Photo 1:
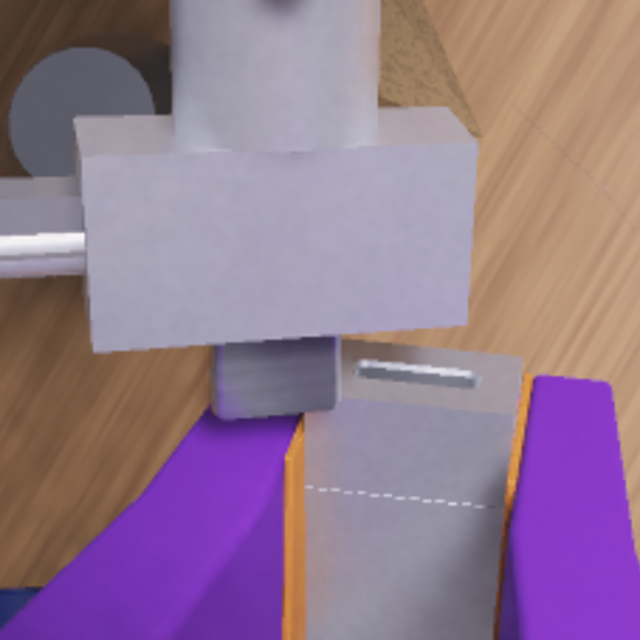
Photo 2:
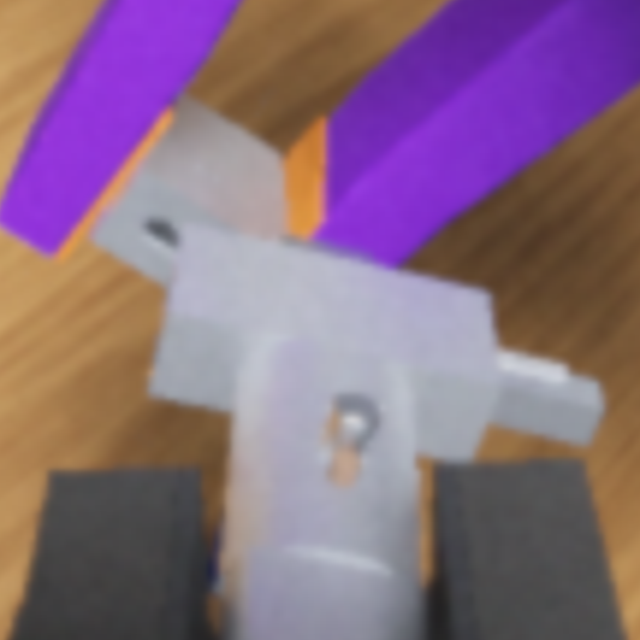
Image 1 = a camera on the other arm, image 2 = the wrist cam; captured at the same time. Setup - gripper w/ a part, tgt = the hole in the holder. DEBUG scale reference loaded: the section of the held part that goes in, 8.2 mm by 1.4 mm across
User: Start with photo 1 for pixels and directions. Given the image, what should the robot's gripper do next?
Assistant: Tilt the part's rear end 6.3 degrees to the near side, pivoting on its leading end. Turn it 22.3 degrees clockwise, as seen from its rear end. Shift the part 0.92 cm right and 0.48 cm to the far side. Then push it straight in.

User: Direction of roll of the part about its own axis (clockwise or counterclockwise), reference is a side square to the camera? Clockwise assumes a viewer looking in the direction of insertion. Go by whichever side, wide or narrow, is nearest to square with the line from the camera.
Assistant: counterclockwise
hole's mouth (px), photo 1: [416, 374]
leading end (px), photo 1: [276, 410]
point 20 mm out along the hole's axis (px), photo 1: [427, 102]
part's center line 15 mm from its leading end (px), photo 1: [276, 193]
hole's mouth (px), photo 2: [191, 252]
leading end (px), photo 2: [325, 250]
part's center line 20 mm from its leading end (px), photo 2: [324, 398]
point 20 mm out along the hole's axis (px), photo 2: [186, 377]
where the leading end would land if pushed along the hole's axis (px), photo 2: [325, 248]
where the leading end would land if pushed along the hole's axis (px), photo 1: [276, 413]

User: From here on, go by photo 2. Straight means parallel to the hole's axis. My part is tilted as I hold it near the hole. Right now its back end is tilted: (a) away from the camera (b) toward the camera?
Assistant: a

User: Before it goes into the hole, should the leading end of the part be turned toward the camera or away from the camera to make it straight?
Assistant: away
